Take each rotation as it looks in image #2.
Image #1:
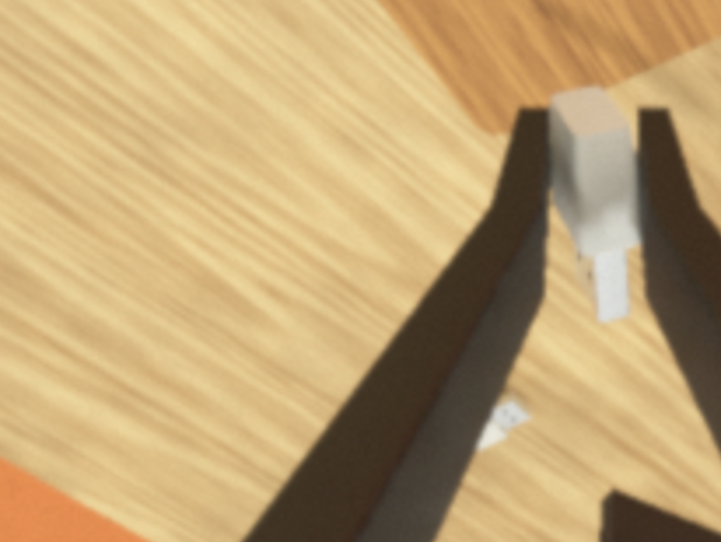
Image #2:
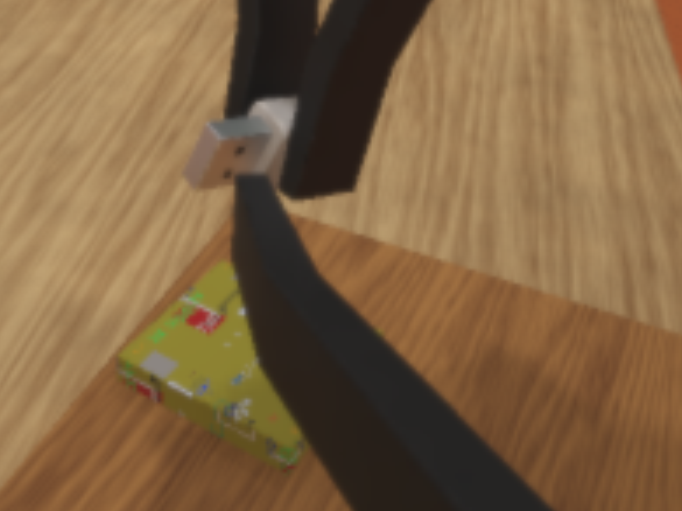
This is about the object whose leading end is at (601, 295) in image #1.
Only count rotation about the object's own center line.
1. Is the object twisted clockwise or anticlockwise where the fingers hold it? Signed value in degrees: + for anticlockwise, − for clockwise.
-17
